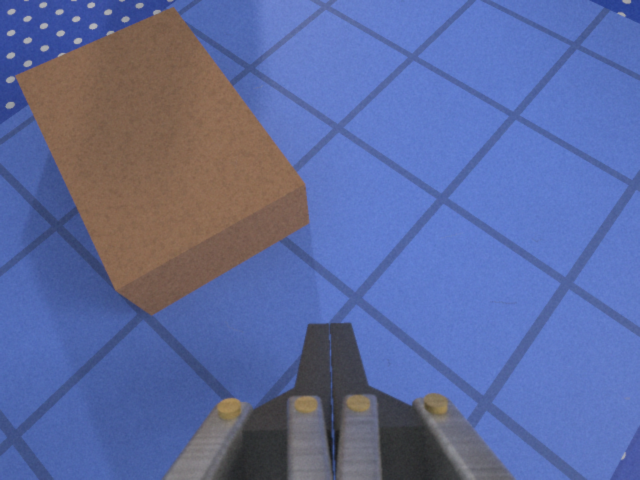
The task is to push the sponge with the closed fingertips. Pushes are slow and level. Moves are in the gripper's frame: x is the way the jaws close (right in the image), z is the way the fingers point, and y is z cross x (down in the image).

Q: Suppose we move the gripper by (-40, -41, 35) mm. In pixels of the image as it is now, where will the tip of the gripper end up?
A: (209, 204)

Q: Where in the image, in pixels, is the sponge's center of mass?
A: (163, 149)

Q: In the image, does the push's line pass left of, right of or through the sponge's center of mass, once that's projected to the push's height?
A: Through it

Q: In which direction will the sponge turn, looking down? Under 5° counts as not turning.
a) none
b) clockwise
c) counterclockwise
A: a
